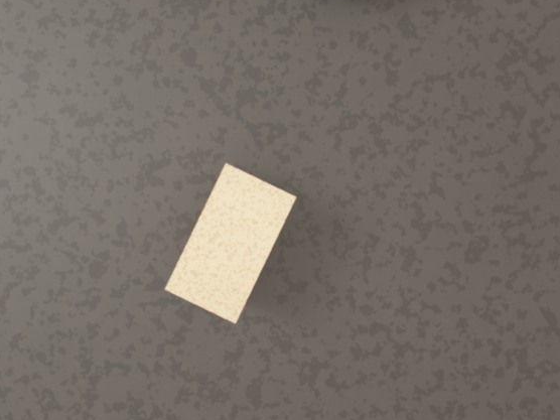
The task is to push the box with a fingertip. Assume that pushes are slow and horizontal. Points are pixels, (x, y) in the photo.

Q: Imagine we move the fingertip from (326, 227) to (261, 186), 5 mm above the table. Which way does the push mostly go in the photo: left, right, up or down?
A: left

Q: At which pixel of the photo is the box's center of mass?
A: (232, 239)

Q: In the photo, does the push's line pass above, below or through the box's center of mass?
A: Above it

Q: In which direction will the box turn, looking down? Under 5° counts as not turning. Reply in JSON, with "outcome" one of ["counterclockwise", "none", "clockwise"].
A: {"outcome": "counterclockwise"}
